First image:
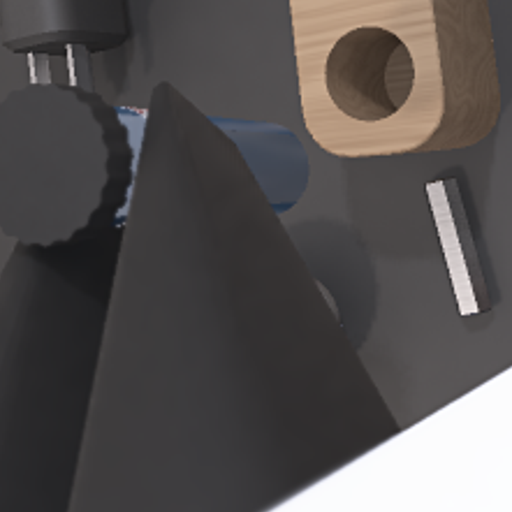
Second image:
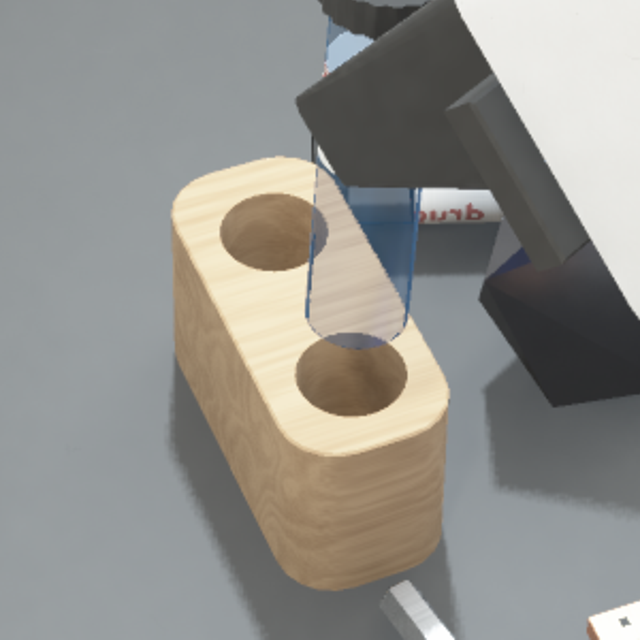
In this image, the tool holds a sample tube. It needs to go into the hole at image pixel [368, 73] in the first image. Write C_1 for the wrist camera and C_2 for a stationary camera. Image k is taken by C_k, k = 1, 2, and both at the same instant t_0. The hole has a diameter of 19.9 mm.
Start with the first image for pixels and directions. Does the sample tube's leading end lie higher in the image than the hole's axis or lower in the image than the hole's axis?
Lower
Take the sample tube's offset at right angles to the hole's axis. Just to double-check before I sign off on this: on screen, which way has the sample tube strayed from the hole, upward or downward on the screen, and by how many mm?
Downward, 18.4 mm
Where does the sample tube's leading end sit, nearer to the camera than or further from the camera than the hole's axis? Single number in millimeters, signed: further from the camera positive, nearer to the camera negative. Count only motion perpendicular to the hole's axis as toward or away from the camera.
5.2
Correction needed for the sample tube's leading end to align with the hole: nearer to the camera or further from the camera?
Nearer
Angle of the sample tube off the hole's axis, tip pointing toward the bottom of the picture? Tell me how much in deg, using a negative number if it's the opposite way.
3
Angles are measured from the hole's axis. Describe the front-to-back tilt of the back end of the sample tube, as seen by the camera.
Leaning toward the camera
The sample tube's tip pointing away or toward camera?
away
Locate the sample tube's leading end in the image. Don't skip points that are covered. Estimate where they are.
[267, 169]
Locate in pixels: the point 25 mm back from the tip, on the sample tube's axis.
[207, 167]
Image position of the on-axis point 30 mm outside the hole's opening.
[305, 69]
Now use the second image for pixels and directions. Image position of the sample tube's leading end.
[356, 316]
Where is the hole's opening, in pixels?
[351, 374]
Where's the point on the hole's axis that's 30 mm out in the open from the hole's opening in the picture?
[354, 257]
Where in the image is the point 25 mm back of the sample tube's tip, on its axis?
[366, 204]
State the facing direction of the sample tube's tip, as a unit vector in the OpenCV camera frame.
[-0.11, 0.78, 0.62]
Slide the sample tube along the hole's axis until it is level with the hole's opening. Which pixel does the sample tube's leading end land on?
[352, 458]
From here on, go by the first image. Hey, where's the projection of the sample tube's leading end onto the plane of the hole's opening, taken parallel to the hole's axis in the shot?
[347, 162]
